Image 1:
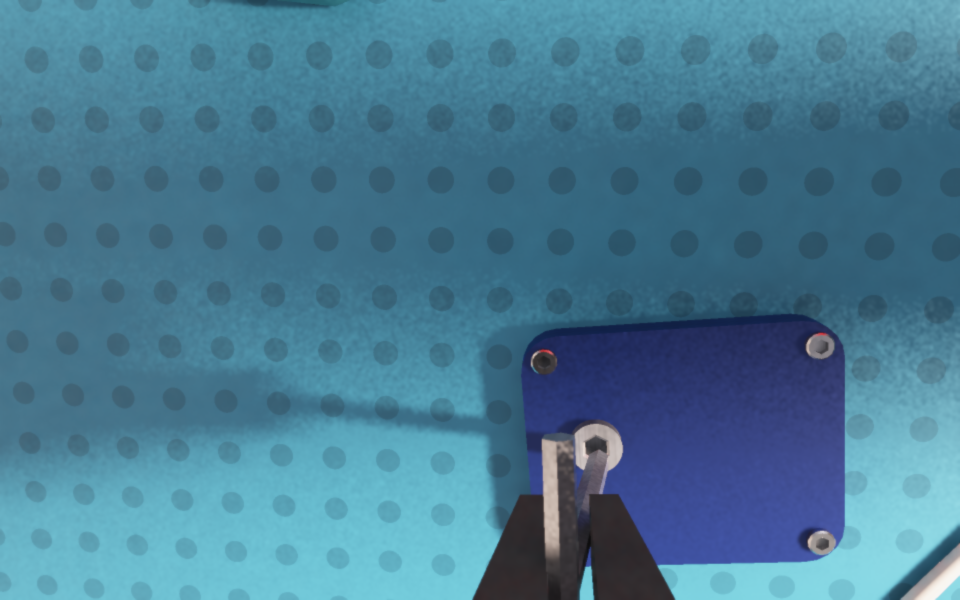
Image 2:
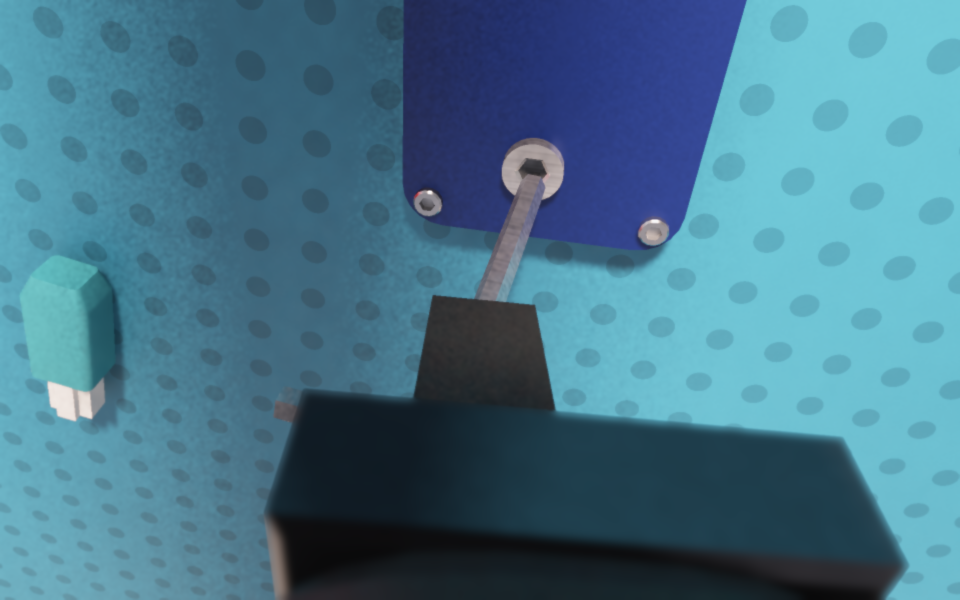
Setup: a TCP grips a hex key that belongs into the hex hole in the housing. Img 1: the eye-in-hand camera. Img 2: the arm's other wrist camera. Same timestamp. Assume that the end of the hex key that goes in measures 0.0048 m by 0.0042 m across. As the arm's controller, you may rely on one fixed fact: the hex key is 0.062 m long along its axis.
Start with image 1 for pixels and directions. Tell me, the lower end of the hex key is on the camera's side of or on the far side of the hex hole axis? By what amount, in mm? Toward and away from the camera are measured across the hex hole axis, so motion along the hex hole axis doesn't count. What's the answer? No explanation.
0.5 mm to the far side

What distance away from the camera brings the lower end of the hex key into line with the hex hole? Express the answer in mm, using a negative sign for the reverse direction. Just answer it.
-0.5

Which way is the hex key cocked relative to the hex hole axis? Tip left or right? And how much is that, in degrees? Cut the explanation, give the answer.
7° right

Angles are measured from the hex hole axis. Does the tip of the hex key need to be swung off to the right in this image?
No.

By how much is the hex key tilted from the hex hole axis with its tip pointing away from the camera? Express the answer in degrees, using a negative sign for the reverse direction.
8

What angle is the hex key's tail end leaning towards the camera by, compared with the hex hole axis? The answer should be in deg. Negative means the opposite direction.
8
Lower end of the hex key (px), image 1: (599, 459)
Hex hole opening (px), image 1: (596, 448)
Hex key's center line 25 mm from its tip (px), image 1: (587, 499)
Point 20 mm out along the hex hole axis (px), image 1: (601, 488)
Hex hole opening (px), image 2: (532, 173)
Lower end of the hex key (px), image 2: (533, 183)
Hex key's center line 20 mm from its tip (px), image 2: (508, 250)
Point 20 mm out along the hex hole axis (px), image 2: (523, 225)
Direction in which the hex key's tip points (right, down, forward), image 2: [0.26, -0.67, 0.70]
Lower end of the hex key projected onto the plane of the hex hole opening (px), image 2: (535, 172)
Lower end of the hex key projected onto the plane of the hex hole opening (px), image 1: (597, 450)

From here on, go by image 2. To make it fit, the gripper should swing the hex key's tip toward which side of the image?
Left

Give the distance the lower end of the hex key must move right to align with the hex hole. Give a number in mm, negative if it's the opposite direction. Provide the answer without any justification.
-0.5
